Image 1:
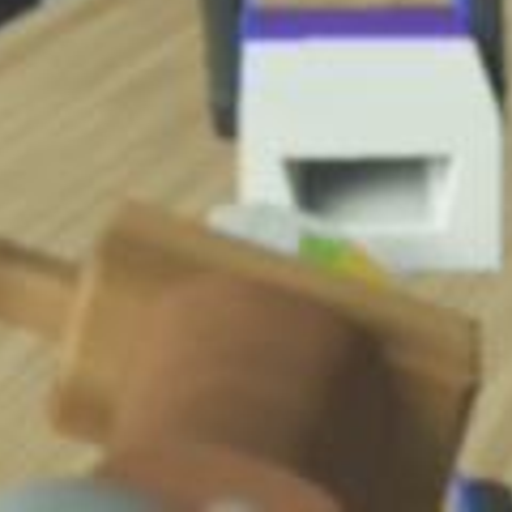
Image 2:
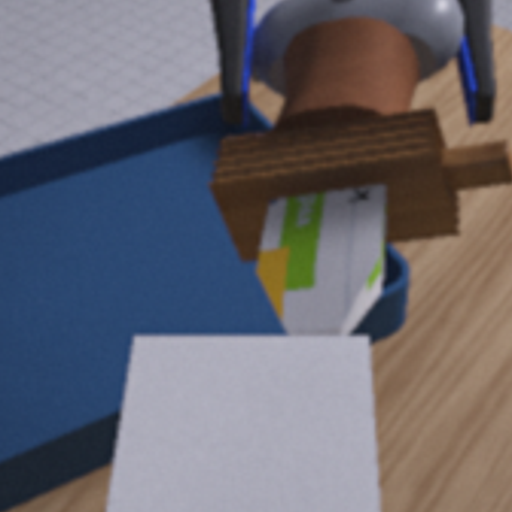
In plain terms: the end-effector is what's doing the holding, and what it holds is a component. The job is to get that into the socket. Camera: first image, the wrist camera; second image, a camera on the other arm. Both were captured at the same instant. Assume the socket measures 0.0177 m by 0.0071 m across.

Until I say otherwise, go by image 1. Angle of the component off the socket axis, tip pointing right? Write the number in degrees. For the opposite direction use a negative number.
7

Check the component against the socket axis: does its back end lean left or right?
left

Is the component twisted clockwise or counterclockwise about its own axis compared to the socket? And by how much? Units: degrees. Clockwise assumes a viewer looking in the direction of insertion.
clockwise, 17 degrees

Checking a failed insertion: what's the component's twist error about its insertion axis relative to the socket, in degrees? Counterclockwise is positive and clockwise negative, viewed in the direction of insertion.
-17°

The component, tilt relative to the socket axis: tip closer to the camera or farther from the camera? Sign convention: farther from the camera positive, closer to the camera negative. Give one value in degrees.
1

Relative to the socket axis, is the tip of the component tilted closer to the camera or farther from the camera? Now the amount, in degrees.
farther, 1 degree
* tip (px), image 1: (297, 224)
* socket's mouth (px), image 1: (370, 193)
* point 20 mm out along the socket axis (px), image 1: (383, 292)
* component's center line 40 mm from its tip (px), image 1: (240, 476)
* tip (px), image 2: (317, 338)
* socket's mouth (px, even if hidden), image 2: (253, 382)
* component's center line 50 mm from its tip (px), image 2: (349, 82)
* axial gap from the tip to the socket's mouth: 6.3 mm
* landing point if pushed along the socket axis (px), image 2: (317, 383)
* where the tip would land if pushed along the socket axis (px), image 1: (296, 196)

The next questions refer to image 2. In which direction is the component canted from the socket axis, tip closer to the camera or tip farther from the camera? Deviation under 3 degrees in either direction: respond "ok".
ok
